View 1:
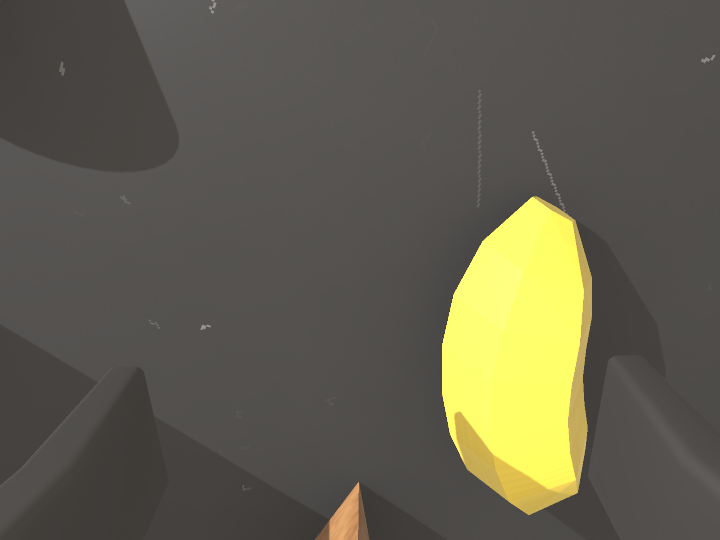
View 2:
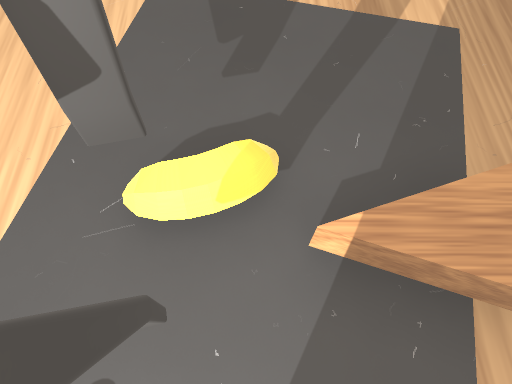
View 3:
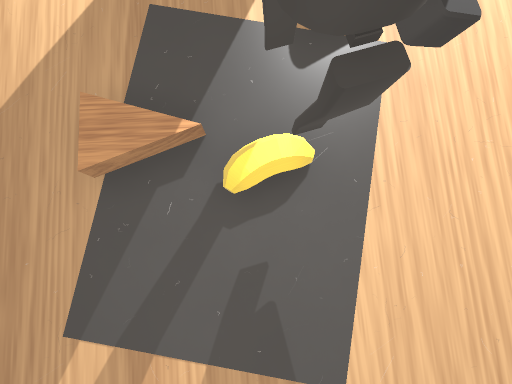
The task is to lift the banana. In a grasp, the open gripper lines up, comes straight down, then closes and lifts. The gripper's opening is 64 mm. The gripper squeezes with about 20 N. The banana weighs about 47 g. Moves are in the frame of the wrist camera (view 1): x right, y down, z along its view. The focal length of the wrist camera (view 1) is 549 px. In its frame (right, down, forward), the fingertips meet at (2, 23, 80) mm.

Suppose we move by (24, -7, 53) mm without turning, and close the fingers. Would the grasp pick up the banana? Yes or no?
Yes

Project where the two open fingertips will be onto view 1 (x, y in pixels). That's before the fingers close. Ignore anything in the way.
(336, 337) and (602, 330)

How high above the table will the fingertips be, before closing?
13 mm
